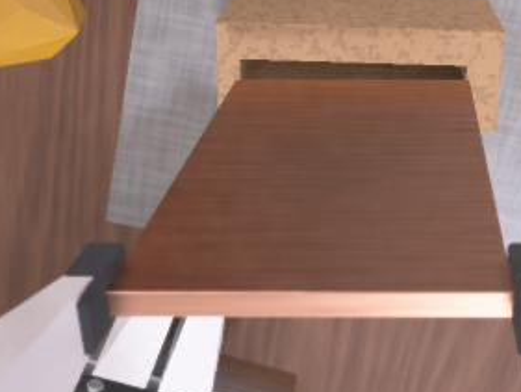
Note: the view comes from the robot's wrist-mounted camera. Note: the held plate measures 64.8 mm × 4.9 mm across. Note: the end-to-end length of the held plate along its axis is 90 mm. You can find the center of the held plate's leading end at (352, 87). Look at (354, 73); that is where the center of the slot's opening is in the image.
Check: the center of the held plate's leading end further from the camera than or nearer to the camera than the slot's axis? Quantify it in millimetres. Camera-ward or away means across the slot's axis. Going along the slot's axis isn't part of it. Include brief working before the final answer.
Leading end at (352, 87), slot at (354, 73)
Gap along the axis ≈ 11.9 mm
Pushed straight in, it lands at (354, 71)
Its miss has a component of 1.7 px nearer to the camera
Scale that way ≈ 3.17 px/mm
Offset = 1.7 / 3.17 = 0.5 mm
So: 0.5 mm nearer

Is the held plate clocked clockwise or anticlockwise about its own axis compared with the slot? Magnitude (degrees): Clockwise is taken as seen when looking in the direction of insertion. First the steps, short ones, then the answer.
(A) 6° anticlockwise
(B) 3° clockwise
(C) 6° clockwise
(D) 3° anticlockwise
Across its leading end, its midline runs from (236, 87) to (468, 87)
Matched to the slot, that would run from (236, 82) to (468, 92)
So it's rolled about 3° anticlockwise
So: D

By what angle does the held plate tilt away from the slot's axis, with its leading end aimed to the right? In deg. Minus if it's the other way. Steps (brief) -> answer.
Leading end at (352, 87)
50 mm back along its center line: (335, 178)
If it were straight, that would be at (343, 178)
The difference has a component of 8.3 px to the left
At about 4.72 px/mm, that's 8.3 / 4.72 = 1.8 mm
Its rear end leans asin(1.8 / 50) = 2° that way, so its leading end points to the right
So: +2

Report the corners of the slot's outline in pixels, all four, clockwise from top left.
(239, 59), (467, 65), (465, 87), (240, 80)

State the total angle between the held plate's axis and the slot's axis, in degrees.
2
